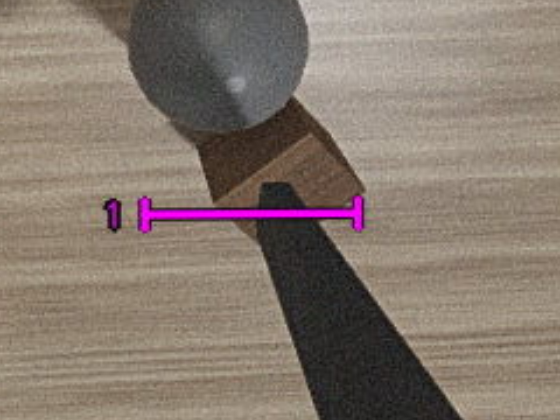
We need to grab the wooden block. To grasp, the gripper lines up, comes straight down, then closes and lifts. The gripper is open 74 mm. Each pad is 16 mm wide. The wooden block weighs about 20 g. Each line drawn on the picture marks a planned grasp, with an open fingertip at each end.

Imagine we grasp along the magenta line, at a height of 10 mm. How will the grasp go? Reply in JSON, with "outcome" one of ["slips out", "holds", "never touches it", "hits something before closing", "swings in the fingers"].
{"outcome": "slips out"}
